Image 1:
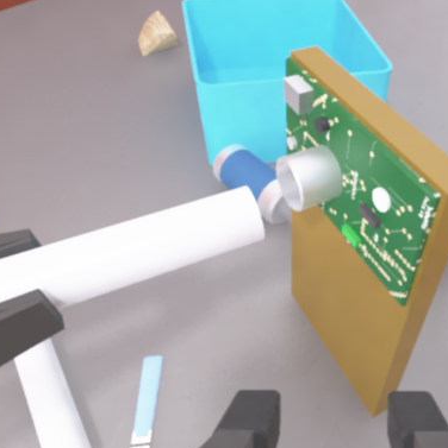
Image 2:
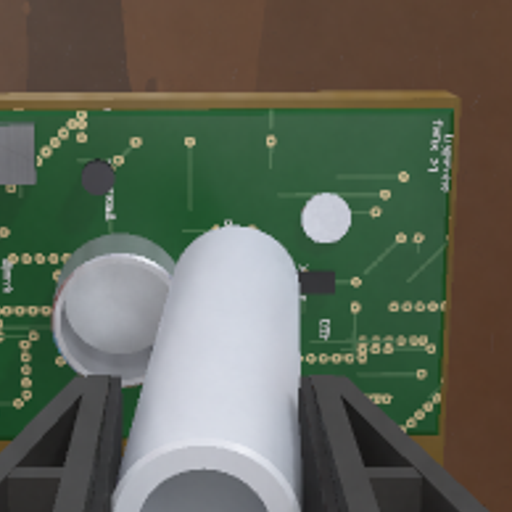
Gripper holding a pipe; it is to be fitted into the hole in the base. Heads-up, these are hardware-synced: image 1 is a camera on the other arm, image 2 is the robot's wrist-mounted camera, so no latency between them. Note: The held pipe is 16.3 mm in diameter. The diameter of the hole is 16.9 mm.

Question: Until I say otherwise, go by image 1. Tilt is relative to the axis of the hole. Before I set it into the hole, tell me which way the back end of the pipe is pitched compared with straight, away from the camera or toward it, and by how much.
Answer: Away from the camera by 6°
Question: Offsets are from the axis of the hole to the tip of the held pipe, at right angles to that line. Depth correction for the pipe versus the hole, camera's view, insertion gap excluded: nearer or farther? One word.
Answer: farther
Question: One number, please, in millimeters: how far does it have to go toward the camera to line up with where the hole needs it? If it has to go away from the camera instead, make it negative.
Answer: -16.6 mm
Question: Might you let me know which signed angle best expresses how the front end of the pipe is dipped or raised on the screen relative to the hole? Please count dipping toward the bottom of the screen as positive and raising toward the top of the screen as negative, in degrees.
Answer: +2°
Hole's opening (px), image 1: [288, 185]
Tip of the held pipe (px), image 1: [254, 212]
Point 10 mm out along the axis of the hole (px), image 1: [261, 194]
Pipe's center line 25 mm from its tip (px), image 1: [168, 240]
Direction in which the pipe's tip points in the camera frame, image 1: [0.89, -0.32, 0.32]
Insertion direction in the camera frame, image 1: [0.84, -0.35, 0.41]
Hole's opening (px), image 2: [120, 322]
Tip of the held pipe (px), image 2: [235, 288]
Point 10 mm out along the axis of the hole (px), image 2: [120, 339]
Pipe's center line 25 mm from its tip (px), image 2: [228, 345]
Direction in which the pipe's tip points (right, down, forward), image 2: [0.06, -0.35, 0.94]
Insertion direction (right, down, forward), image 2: [-0.04, -0.30, 0.95]
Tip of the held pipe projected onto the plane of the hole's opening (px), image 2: [226, 260]
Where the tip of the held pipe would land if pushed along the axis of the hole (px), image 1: [310, 192]
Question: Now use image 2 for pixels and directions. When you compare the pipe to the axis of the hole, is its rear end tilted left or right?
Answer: Left
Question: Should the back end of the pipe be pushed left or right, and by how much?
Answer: Right, 6°
